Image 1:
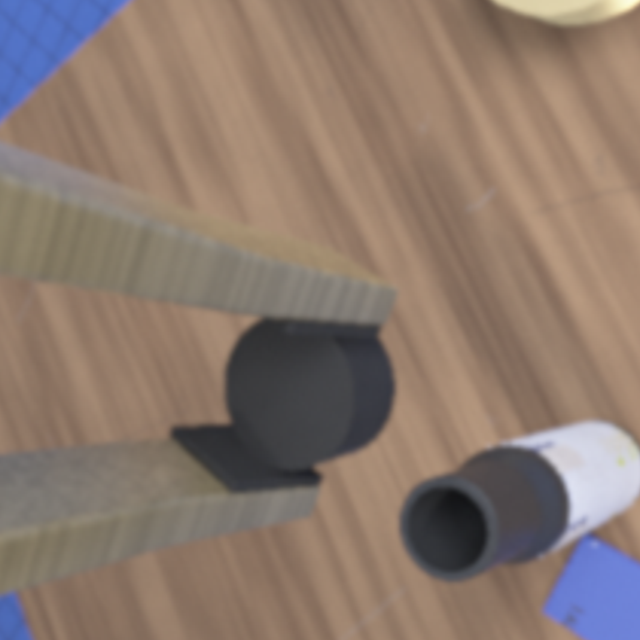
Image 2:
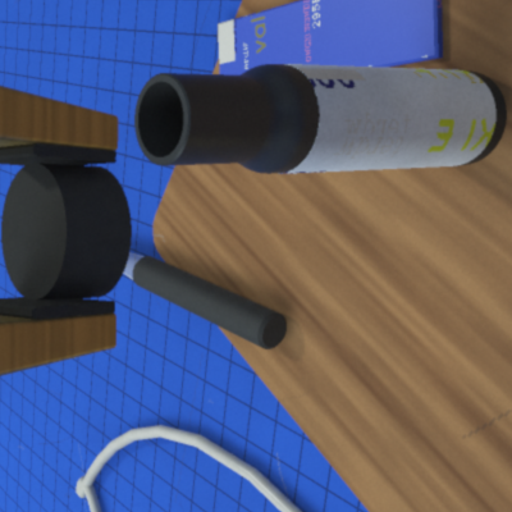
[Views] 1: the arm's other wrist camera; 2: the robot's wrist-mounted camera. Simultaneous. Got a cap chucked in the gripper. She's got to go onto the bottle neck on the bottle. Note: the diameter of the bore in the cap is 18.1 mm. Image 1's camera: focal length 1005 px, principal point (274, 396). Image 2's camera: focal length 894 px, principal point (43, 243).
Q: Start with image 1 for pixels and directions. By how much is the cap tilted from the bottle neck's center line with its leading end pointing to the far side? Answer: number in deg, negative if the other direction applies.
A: -3
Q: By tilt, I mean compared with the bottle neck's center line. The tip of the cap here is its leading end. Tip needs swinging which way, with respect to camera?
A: Away from the camera.
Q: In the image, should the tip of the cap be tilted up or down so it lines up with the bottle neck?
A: down
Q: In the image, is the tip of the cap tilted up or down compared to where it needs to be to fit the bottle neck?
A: up
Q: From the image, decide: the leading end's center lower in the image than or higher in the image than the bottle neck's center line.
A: Higher
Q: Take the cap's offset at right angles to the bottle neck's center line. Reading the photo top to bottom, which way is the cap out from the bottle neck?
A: Toward the top
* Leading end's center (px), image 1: (331, 383)
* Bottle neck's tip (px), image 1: (446, 529)
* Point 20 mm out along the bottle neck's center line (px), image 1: (389, 552)
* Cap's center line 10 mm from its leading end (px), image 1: (291, 391)
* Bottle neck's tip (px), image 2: (160, 119)
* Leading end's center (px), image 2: (95, 231)
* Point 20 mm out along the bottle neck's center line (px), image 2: (67, 120)
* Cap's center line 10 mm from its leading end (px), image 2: (39, 231)
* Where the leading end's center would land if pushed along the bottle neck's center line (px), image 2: (222, 222)
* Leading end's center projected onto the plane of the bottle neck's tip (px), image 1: (411, 376)
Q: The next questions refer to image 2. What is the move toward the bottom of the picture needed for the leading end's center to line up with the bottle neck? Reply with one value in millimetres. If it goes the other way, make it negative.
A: -19
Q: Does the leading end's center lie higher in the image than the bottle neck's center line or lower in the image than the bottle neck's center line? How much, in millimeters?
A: 19 mm lower
